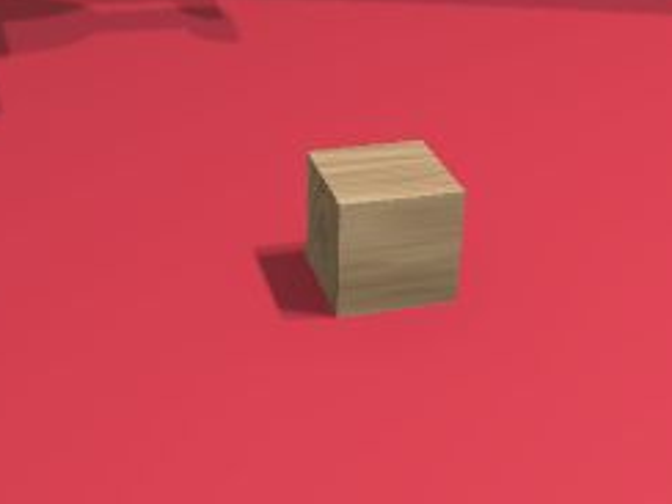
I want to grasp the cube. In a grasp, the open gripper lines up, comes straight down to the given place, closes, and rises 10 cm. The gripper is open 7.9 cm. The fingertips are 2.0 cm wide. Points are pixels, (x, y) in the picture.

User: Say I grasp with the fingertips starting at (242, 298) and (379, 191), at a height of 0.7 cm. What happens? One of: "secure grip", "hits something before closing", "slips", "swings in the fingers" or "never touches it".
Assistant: slips
